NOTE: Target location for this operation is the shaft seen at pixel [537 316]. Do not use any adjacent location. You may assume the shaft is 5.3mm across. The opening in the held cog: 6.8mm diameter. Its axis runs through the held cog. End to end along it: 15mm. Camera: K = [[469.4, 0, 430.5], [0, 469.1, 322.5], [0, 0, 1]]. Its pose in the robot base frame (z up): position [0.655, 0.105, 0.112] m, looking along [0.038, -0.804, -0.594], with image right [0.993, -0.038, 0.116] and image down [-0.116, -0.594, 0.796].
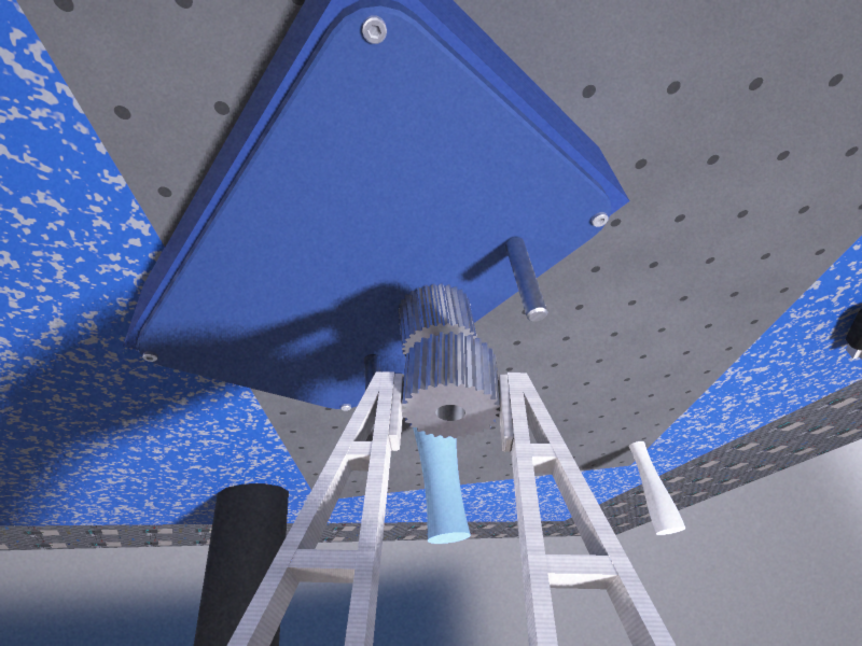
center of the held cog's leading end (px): [450, 362]
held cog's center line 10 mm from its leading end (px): [450, 394]
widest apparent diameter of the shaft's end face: 17 px
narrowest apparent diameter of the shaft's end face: 10 px
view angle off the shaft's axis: 56°
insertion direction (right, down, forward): [-0.12, -0.80, 0.59]
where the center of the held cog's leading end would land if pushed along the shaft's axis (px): [447, 345]

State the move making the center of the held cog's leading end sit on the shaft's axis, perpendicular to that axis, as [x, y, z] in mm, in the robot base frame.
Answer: [22.4, 8.4, 0.0]

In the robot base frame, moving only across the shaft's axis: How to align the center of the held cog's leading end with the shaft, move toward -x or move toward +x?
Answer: +x

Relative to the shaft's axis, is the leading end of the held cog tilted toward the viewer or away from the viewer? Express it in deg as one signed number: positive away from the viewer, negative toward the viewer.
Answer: +9

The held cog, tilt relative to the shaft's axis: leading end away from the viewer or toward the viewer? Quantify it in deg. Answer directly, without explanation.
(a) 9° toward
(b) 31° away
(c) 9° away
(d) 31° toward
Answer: c

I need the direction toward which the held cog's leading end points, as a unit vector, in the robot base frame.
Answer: [0.14, -0.13, -0.98]

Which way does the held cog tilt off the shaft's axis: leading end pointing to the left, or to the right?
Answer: right

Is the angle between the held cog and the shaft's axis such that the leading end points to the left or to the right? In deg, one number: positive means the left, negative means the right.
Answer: -6

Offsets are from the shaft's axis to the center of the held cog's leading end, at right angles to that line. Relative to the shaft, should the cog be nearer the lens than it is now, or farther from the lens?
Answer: Nearer
